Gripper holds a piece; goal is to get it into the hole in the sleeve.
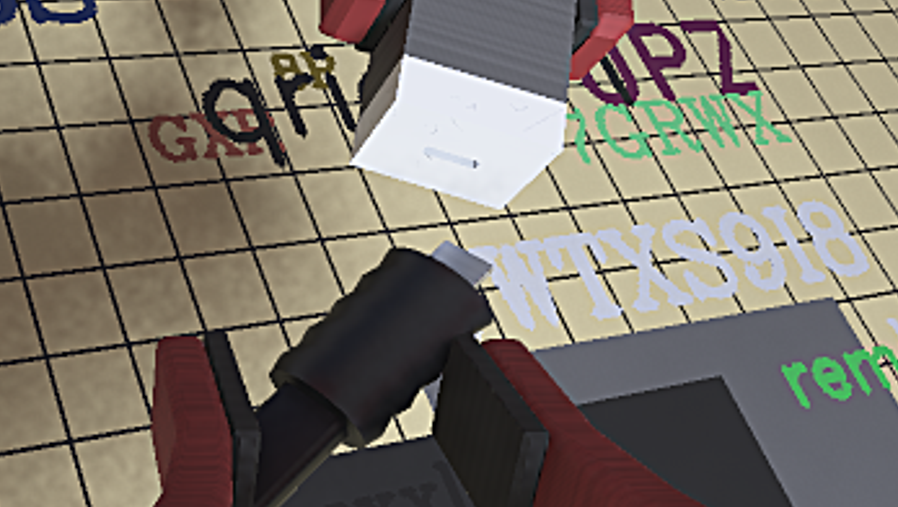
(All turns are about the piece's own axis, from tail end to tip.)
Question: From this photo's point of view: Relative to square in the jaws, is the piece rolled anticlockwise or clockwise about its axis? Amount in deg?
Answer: 24.8° anticlockwise

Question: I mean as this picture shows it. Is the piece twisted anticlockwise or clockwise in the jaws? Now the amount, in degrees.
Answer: 24.8° anticlockwise
